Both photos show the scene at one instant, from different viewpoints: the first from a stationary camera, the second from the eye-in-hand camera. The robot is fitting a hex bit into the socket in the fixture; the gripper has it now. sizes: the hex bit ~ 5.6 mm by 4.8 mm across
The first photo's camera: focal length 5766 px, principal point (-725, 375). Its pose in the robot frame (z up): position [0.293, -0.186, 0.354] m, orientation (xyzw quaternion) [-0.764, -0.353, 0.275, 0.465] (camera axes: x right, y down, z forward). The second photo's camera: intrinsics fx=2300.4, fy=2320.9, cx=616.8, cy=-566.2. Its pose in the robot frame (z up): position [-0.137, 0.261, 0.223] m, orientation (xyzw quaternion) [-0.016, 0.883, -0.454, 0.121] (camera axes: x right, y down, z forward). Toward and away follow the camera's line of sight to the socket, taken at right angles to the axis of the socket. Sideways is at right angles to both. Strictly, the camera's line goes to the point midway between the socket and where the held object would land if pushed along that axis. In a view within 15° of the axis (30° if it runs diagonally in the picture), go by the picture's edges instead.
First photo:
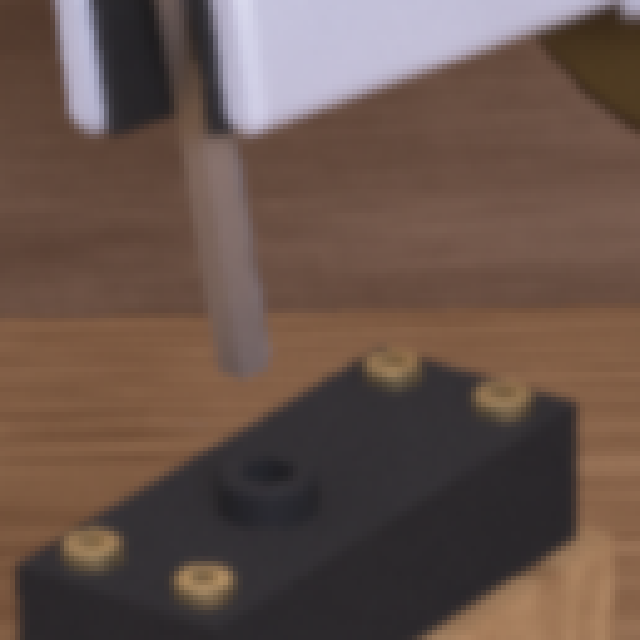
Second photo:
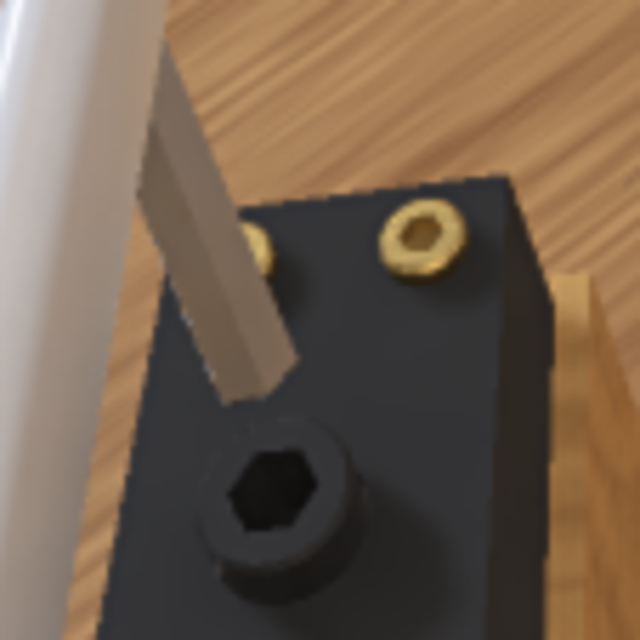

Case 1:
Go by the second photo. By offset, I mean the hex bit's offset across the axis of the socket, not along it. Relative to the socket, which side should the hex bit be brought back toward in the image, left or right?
Left
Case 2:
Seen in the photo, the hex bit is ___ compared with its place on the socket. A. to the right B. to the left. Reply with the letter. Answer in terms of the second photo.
A
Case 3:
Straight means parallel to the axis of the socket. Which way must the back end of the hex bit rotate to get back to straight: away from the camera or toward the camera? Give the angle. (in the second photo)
Toward the camera, 20°
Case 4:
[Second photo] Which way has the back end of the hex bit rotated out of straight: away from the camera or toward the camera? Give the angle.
Away from the camera, 20°
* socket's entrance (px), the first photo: (267, 471)
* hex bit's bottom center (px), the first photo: (244, 362)
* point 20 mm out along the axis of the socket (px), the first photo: (263, 290)
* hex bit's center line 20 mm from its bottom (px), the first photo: (221, 218)
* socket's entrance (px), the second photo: (272, 489)
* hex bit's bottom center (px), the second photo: (257, 375)
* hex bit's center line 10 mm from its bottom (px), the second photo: (197, 232)
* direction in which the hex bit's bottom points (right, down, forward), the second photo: [0.31, 0.92, 0.24]
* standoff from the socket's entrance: 11.5 mm
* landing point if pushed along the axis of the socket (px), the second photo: (310, 484)
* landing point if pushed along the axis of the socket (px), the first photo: (247, 466)
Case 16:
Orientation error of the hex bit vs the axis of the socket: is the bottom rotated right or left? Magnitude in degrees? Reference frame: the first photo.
5 degrees right
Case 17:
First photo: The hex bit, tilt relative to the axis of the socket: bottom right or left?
right
